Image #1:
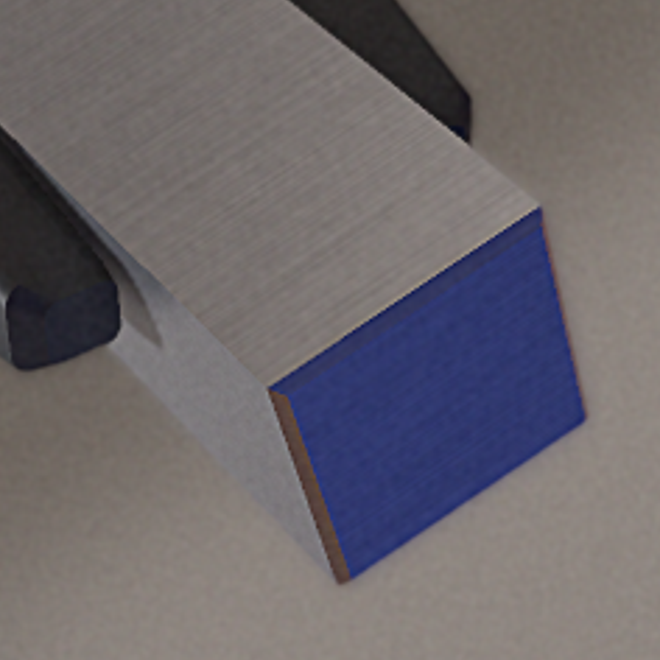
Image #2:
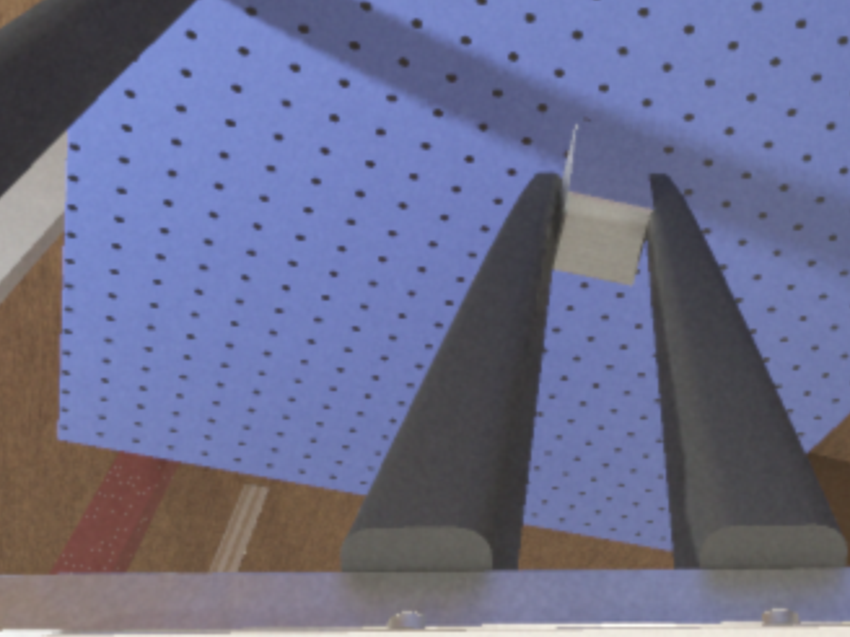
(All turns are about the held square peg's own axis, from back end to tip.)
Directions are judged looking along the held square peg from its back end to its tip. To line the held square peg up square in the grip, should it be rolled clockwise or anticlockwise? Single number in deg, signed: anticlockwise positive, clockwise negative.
12.8
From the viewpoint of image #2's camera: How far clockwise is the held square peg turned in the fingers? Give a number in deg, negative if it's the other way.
12.8
